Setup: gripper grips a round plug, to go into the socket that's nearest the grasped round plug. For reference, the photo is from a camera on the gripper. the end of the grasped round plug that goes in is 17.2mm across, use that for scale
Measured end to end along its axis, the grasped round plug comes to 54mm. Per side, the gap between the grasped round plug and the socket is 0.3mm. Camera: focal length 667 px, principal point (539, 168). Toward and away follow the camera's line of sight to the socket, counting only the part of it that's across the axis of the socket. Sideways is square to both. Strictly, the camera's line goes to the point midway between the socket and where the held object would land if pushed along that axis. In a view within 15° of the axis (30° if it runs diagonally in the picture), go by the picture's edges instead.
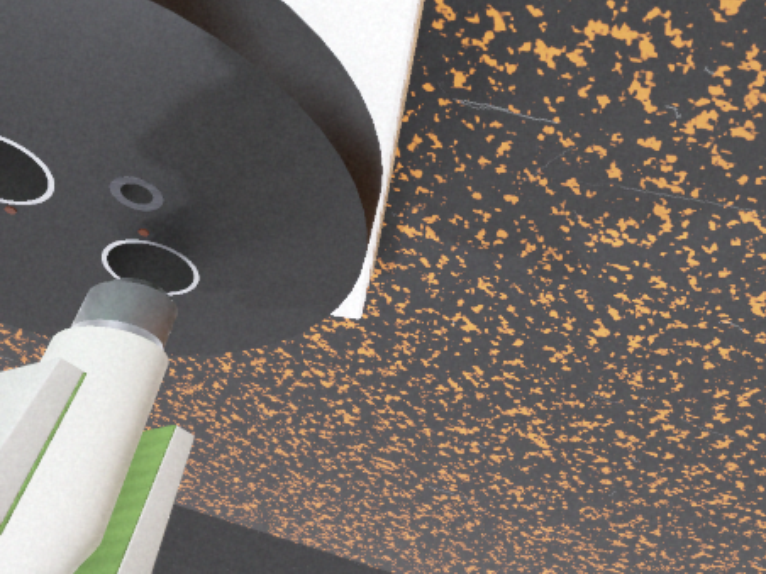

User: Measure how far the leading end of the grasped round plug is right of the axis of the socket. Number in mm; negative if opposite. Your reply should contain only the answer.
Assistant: 0.0
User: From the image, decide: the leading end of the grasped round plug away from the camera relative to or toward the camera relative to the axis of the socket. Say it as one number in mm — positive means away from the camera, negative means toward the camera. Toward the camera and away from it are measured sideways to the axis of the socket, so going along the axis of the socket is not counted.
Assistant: -0.1
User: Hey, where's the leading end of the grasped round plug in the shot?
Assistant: (138, 294)
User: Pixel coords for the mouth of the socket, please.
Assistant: (151, 268)
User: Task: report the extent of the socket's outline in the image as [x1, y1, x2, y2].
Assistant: [106, 242, 194, 292]
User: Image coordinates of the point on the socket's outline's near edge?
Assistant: (162, 247)
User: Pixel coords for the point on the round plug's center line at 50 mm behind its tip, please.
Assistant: (20, 557)
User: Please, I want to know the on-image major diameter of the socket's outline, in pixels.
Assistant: 90 px
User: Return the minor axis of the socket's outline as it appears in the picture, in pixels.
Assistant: 45 px
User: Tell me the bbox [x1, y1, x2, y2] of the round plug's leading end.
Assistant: [106, 277, 168, 309]
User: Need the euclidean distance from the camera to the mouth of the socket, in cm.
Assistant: 17.1 cm
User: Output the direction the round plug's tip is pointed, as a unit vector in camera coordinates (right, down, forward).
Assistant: [-0.04, -0.72, 0.70]
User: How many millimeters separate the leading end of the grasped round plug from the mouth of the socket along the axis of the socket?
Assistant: 6.8 mm
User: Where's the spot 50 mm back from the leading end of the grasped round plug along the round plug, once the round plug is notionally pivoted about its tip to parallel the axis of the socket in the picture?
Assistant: (2, 555)
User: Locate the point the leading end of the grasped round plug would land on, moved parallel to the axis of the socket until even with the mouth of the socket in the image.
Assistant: (151, 268)
